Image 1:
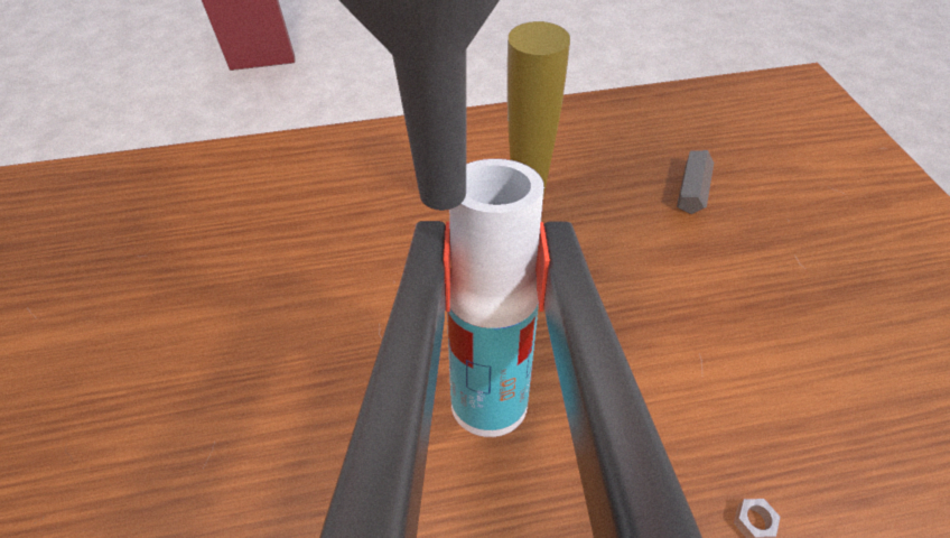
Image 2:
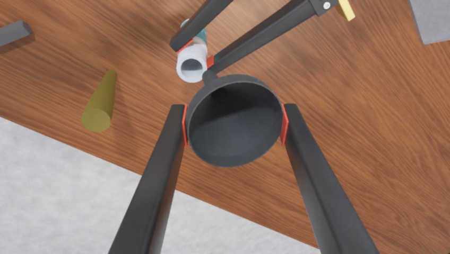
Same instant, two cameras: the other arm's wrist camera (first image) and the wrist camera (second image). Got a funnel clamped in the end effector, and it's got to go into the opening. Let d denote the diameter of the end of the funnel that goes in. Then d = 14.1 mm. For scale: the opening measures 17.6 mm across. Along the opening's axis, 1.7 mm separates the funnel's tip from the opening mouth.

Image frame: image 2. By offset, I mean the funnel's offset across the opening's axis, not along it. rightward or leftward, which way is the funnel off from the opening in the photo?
rightward
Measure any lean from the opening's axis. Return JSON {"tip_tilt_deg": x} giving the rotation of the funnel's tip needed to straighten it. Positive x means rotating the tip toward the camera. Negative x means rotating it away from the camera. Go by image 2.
{"tip_tilt_deg": 6}
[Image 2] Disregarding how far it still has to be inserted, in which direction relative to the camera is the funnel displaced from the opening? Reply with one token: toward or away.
away
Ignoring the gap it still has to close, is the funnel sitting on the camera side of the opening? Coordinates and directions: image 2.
No
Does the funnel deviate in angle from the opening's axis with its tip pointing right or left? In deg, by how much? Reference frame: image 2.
9° left
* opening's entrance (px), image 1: [496, 184]
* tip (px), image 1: [443, 193]
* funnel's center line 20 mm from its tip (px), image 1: [436, 126]
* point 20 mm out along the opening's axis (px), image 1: [498, 110]
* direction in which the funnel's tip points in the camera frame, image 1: [0.02, 0.61, 0.80]
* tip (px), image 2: [208, 76]
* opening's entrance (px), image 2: [191, 69]
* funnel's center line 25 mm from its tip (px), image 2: [215, 88]
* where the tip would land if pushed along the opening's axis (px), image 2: [208, 75]
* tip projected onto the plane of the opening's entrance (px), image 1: [443, 199]
